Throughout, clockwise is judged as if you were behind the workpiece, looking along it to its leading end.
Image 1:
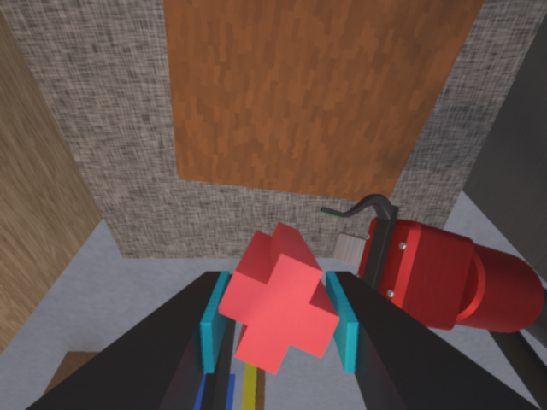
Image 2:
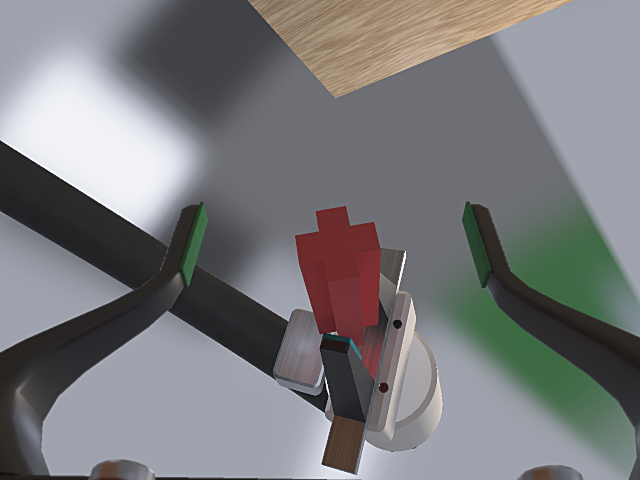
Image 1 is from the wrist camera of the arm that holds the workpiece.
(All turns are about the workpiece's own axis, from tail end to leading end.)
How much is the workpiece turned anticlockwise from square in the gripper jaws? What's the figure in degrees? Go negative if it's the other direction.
-24
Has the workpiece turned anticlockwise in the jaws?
No
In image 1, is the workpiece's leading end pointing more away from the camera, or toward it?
Away
